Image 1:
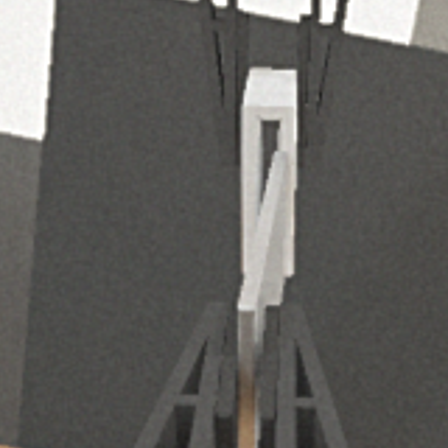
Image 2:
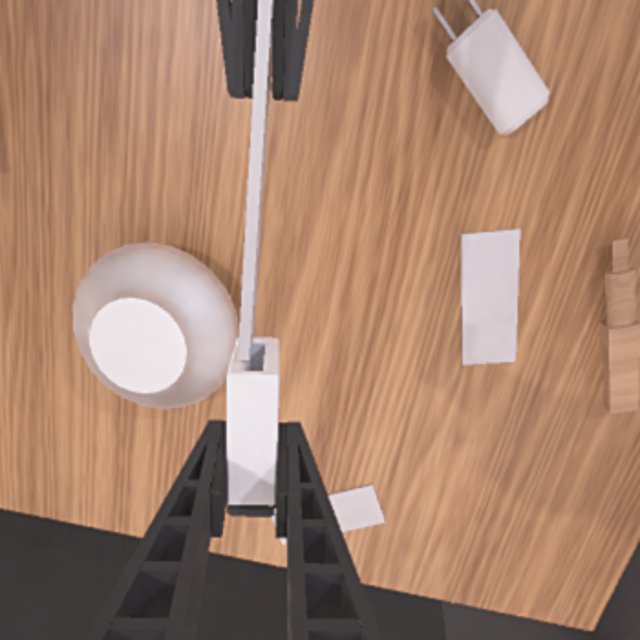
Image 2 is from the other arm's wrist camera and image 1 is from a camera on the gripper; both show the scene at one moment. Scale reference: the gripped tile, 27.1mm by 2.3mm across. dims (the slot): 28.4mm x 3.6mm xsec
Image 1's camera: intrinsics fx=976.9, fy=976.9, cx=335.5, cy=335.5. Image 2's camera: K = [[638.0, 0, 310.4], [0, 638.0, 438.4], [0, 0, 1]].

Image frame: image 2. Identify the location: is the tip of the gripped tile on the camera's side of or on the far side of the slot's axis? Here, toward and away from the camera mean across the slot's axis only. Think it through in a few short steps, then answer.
Image 2: leading end at (246, 346), slot at (256, 353)
Image 1: leading end at (279, 218), slot at (268, 193)
Let g be the gap along the axis, d the offset away from image 2's camera, and s the offset to the right in image 2
s ≈ -2.1 mm
In image 2 it looks 1.5 mm out along the axis: 0.97 g + 0.23 d = 1.5
In image 1 it looks 4.6 mm out along the axis: 0.34 g + 0.94 d + 0.09 s = 4.6
Solving: g = 0.4 mm, d = 5.0 mm
So: far side
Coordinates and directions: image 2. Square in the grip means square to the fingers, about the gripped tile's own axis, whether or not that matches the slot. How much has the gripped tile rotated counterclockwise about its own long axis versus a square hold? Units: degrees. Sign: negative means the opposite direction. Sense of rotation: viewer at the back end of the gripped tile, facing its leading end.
0
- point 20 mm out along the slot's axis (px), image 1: (265, 232)
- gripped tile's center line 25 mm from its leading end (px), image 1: (269, 271)
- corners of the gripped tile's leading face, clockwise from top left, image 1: (274, 150), (287, 151), (283, 282), (272, 281)
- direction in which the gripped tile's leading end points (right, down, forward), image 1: [0.02, -0.47, 0.88]
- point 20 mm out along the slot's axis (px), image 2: (257, 258)
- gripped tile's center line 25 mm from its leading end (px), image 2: (253, 229)
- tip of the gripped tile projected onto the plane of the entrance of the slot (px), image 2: (246, 348)
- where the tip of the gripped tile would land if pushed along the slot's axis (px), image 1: (279, 217)
